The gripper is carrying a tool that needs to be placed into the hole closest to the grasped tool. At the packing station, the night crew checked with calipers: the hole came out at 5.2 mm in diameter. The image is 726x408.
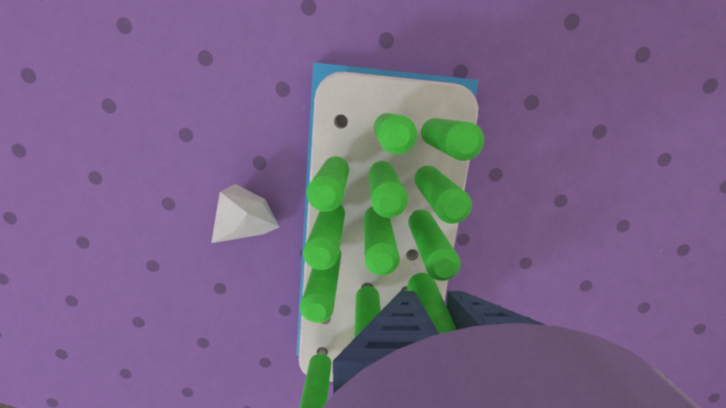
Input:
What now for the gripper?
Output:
It's lined up and straight, so slide it straight in.

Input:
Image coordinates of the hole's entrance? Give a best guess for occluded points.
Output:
(412, 255)

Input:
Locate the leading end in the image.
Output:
(413, 262)

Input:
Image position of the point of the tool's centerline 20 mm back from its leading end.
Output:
(422, 287)

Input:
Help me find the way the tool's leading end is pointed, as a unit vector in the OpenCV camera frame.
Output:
[0.00, -0.25, 0.97]

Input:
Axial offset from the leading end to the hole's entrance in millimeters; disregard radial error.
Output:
7.9 mm

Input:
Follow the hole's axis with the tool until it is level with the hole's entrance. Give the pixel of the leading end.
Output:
(410, 254)

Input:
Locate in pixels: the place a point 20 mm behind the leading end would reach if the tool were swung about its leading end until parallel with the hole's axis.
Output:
(422, 288)
